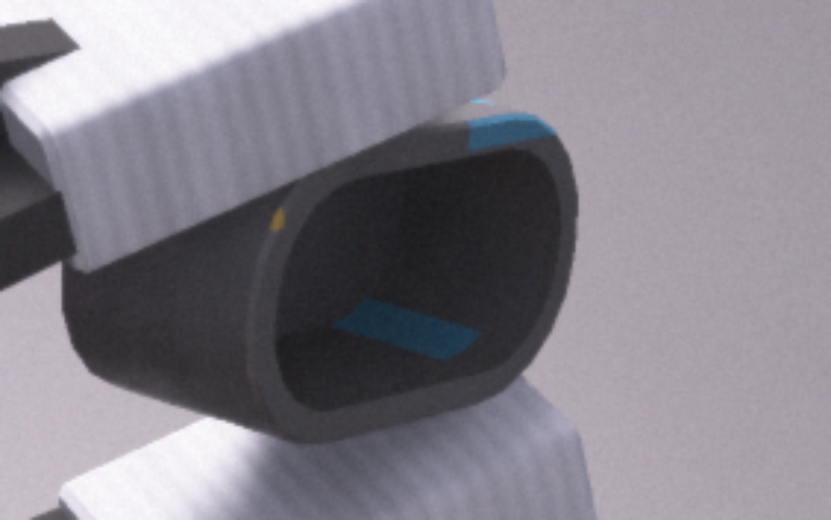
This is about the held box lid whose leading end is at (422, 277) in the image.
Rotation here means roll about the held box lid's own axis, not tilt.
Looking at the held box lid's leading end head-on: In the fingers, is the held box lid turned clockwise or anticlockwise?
clockwise

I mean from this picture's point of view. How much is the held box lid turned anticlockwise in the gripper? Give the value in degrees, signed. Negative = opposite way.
-26

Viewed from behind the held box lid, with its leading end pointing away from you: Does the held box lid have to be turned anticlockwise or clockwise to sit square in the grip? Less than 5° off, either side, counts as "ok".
clockwise

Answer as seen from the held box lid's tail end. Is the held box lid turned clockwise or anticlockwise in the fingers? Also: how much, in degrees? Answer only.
26° anticlockwise
